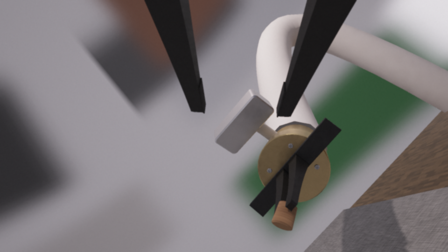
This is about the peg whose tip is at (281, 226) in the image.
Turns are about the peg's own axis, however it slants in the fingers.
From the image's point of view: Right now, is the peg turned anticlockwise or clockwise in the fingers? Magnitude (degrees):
anticlockwise, 23°

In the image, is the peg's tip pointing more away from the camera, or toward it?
toward

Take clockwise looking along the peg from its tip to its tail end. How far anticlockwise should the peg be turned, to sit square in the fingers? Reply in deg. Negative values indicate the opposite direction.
-23
